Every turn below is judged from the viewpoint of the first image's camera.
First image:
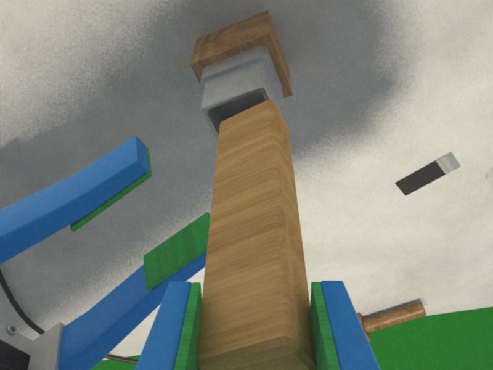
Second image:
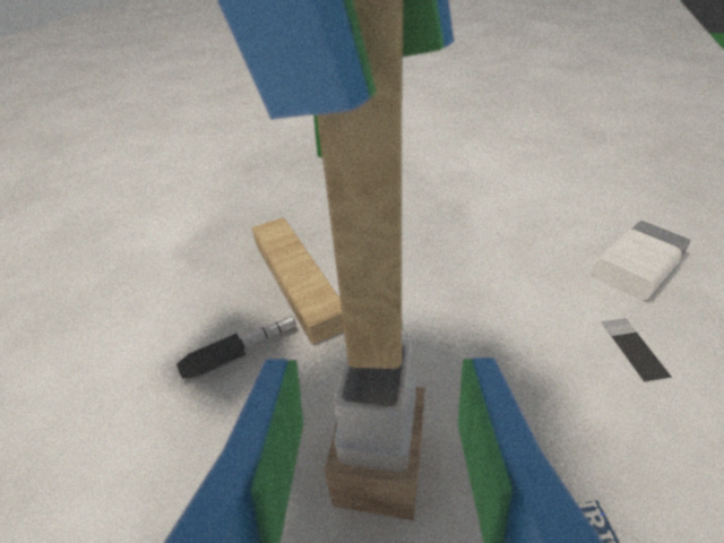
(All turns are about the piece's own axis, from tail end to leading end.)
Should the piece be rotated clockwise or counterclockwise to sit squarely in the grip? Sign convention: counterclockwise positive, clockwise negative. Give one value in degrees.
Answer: -27
